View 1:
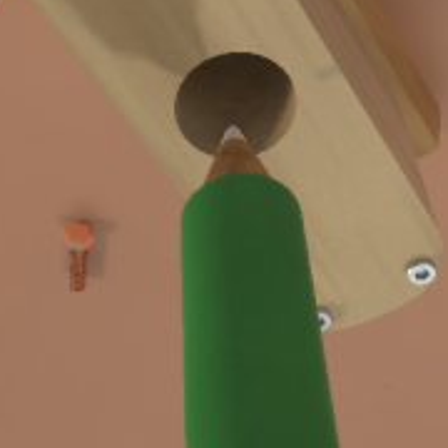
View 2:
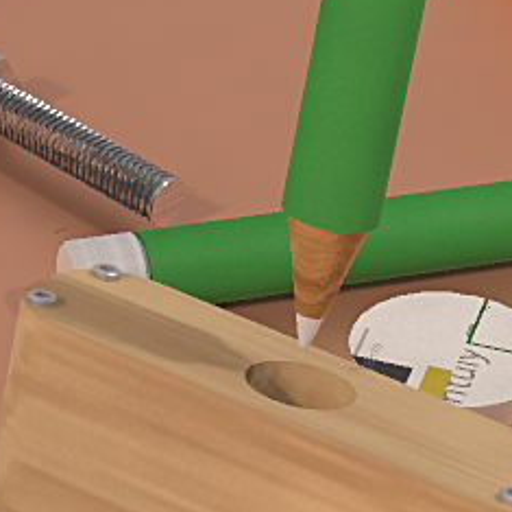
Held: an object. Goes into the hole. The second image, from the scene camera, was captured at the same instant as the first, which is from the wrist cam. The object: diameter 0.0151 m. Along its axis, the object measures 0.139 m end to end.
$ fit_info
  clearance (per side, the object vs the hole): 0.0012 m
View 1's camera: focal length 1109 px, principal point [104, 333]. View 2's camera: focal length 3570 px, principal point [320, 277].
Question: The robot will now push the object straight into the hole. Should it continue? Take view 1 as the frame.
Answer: Yes. It's lined up and straight, so push it straight in.
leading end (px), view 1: [232, 130]
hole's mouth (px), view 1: [235, 107]
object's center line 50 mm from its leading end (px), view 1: [255, 382]
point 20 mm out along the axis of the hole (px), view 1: [243, 187]
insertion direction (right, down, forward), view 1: [0.03, -0.67, 0.74]
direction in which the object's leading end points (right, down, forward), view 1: [0.04, -0.67, 0.74]
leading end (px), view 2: [303, 345]
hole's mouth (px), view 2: [300, 385]
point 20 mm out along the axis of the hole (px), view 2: [325, 264]
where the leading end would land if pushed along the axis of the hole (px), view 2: [295, 384]
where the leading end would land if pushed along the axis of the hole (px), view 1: [230, 106]
